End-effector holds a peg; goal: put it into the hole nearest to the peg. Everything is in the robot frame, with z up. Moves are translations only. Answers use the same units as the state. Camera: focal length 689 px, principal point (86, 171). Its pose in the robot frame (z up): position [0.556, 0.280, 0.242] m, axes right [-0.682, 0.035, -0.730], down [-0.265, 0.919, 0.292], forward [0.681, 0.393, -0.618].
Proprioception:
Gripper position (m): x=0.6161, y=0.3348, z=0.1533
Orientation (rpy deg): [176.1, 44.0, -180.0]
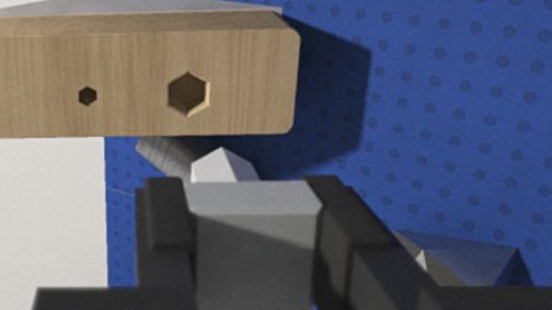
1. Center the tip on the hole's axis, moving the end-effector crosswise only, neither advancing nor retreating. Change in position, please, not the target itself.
x=-0.0011, y=0.0090, z=-0.0011
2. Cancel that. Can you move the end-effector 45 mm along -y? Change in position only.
x=0.0000, y=-0.0450, z=0.0000
